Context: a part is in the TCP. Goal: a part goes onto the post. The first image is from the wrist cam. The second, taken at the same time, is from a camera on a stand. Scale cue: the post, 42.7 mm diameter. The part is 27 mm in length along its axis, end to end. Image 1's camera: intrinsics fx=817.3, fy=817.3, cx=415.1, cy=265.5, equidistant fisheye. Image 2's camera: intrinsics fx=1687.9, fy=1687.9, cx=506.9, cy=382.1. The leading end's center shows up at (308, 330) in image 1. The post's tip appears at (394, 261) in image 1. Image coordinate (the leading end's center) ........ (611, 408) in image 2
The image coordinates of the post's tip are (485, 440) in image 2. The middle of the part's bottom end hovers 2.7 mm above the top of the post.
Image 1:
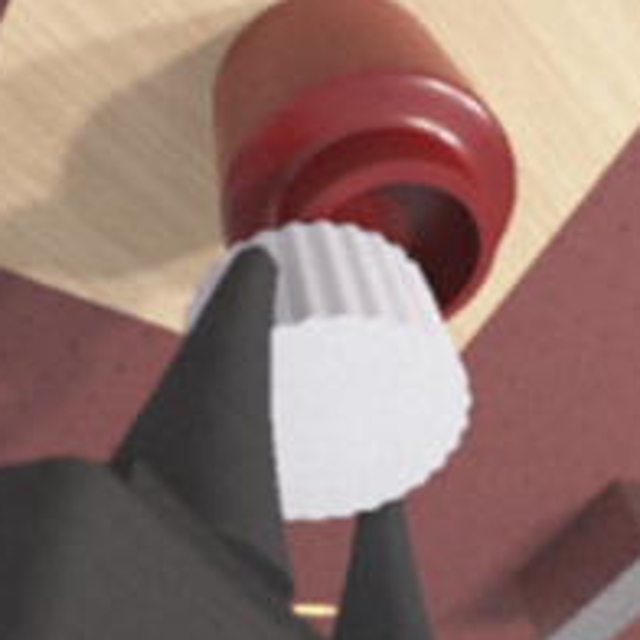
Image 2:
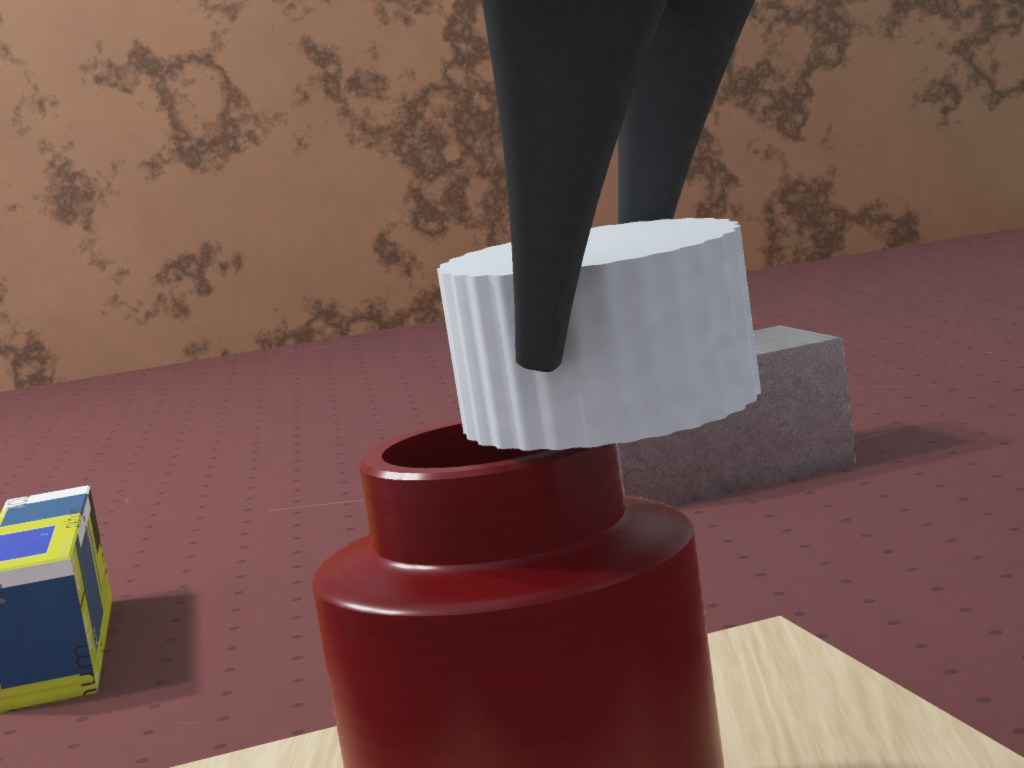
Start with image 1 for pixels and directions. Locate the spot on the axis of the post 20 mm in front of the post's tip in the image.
(420, 327)

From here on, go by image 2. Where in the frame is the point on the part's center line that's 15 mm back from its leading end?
(598, 319)

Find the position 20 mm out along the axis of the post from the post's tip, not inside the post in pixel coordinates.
(467, 321)

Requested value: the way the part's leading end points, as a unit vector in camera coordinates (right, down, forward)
[0.15, 0.97, 0.20]

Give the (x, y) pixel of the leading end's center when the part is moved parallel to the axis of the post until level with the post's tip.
(613, 424)

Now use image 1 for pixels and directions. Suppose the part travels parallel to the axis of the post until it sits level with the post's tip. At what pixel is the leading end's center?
(306, 321)

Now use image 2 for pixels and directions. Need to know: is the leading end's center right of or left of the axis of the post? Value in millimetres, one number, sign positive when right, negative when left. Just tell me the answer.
+21

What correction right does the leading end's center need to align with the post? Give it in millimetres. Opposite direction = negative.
-21

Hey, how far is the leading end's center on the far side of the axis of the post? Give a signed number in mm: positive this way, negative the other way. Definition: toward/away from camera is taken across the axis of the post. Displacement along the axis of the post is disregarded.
-2

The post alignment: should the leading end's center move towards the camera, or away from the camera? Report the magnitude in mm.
2 mm away

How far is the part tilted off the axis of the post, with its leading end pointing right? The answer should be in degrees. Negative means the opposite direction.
+0.4

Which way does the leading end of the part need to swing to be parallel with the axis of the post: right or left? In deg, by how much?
0.4 deg left

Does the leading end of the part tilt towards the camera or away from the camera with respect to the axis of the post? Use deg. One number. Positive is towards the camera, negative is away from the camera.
-1.1

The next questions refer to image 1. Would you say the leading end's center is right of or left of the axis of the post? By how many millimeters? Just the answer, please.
20 mm left

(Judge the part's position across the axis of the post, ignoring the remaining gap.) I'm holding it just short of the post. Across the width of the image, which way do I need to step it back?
To the right.

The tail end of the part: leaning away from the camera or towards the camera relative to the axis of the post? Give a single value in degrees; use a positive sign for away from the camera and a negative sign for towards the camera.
-1.2
